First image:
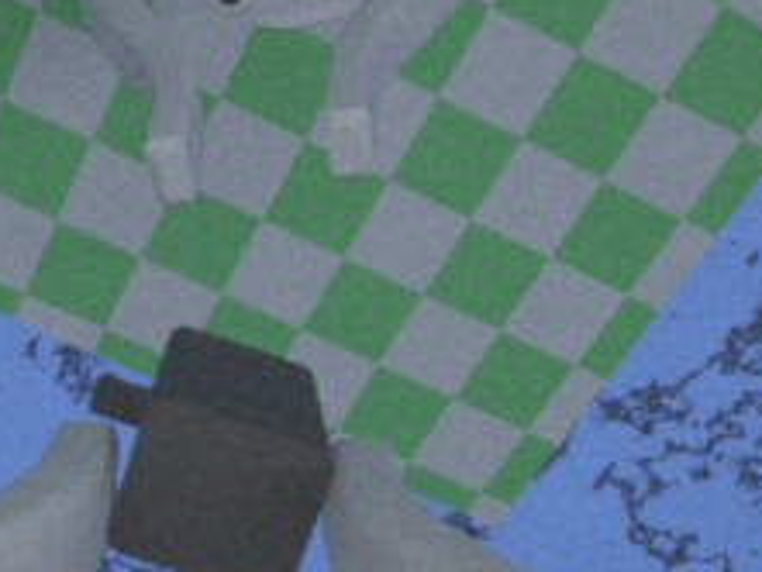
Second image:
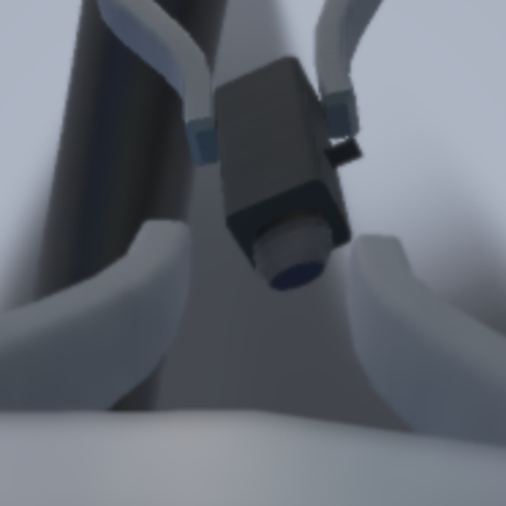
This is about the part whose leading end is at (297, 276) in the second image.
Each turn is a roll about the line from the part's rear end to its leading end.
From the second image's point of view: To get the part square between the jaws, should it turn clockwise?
Yes
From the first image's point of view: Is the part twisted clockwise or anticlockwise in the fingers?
Clockwise
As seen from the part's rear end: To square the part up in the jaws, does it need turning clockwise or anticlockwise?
Anticlockwise
